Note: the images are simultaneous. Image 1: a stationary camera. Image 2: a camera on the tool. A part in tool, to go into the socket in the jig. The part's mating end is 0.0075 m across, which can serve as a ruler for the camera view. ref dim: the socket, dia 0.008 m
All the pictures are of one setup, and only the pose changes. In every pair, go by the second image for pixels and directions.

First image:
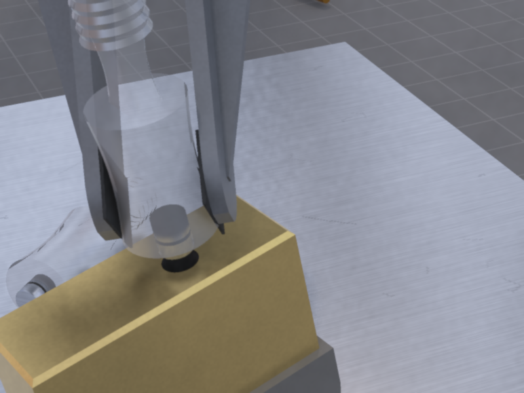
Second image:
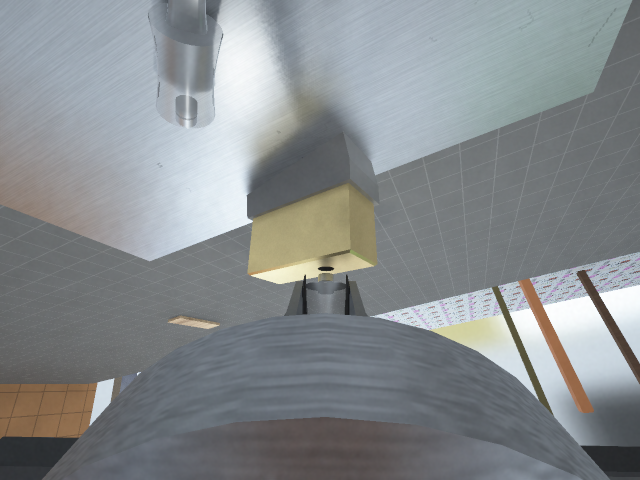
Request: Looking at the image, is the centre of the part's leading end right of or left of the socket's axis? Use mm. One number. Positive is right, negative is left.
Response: 0.0

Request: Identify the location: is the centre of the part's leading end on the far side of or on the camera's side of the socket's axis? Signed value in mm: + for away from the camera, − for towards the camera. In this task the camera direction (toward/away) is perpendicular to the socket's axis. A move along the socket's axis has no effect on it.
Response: 0.0
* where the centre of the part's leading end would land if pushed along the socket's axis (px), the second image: (325, 268)
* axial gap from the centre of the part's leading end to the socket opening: 3.1 mm

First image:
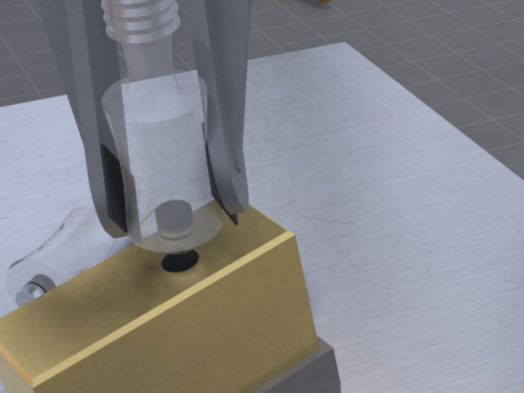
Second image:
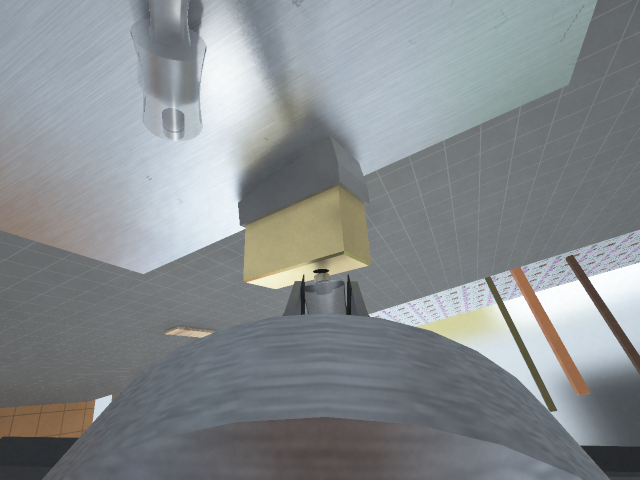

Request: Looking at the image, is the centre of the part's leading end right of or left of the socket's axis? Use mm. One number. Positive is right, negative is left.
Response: 0.2

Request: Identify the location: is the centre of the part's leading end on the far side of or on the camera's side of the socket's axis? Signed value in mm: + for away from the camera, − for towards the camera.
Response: -2.2
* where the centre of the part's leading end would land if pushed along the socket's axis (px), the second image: (321, 269)
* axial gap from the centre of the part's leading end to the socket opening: 2.6 mm

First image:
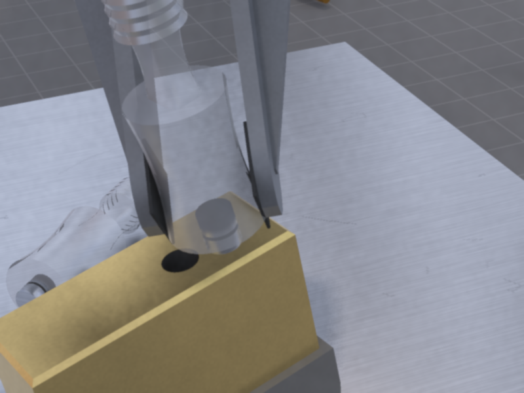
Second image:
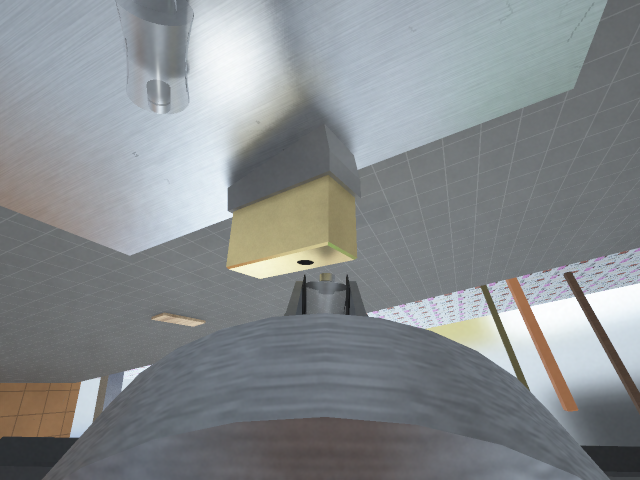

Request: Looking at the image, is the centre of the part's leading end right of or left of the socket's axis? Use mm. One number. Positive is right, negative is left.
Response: 10.6

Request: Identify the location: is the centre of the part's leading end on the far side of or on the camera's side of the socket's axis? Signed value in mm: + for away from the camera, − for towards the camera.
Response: 3.3
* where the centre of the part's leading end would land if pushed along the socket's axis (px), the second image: (327, 264)
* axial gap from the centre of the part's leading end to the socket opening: 5.0 mm

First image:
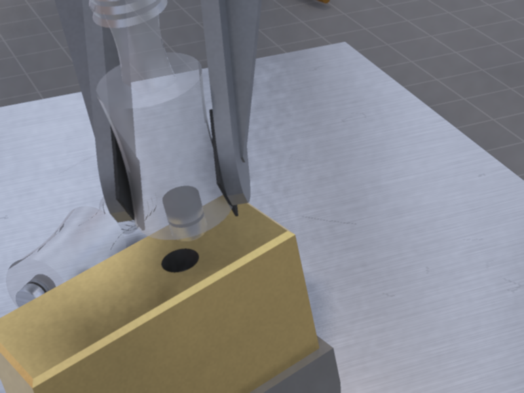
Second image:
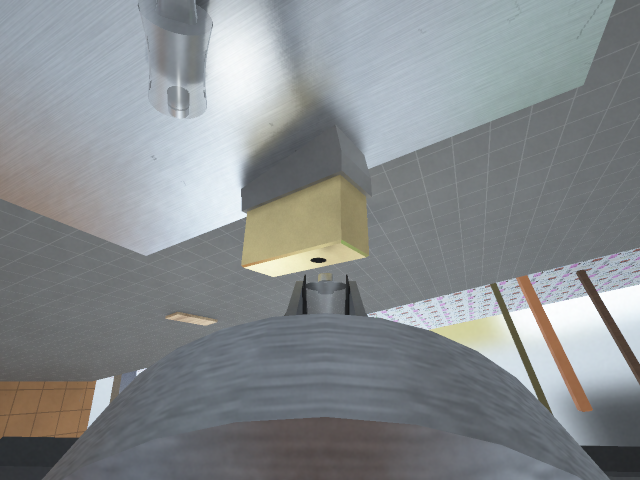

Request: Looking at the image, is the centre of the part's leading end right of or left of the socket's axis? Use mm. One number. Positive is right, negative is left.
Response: 3.7

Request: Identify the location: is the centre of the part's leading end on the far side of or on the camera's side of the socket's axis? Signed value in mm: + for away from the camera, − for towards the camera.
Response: 0.3
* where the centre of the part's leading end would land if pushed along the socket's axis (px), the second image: (326, 260)
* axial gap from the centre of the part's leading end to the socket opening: 7.2 mm

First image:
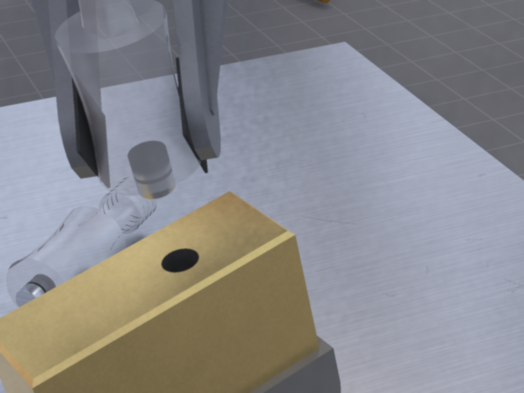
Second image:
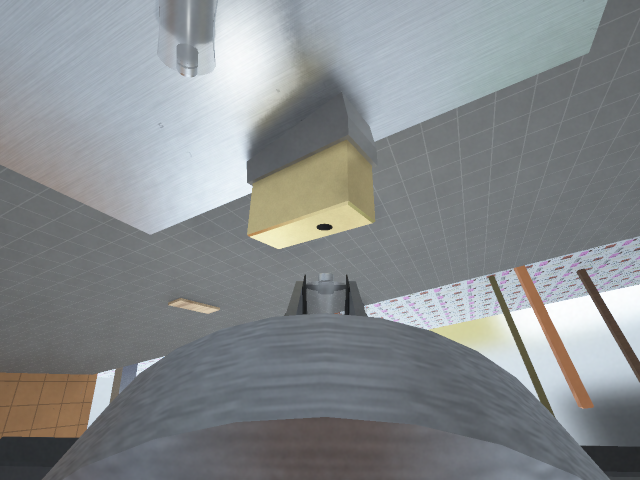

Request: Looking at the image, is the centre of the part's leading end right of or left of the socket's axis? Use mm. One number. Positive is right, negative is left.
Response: 0.9

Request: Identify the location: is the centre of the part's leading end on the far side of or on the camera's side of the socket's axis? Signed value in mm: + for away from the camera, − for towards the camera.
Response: 6.0
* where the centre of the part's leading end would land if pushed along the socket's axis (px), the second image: (326, 232)
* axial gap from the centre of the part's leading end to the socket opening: 22.3 mm

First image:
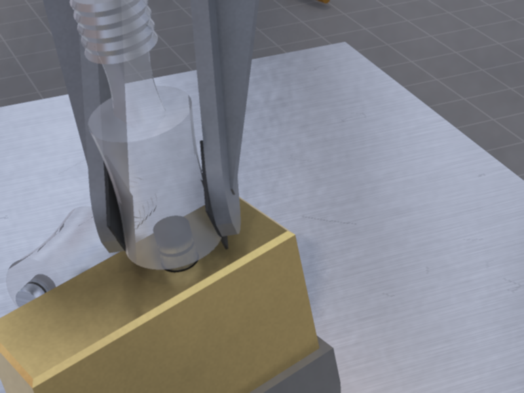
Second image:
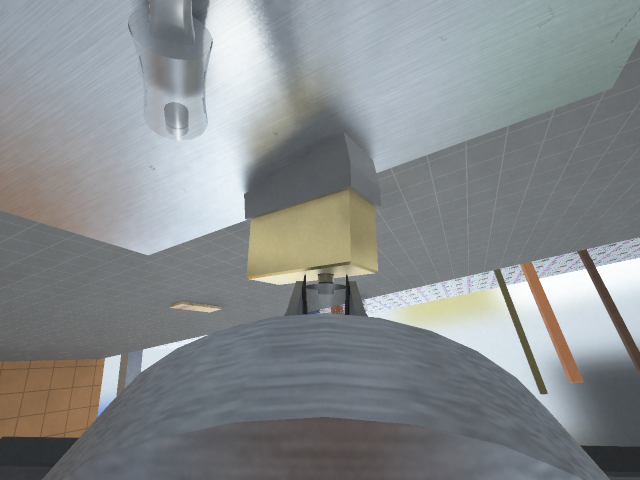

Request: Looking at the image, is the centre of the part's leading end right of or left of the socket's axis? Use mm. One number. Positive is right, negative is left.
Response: 0.0

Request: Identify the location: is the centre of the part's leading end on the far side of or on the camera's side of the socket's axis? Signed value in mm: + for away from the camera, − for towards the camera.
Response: 0.0
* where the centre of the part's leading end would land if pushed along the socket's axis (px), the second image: (325, 275)
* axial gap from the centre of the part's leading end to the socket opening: 0.2 mm
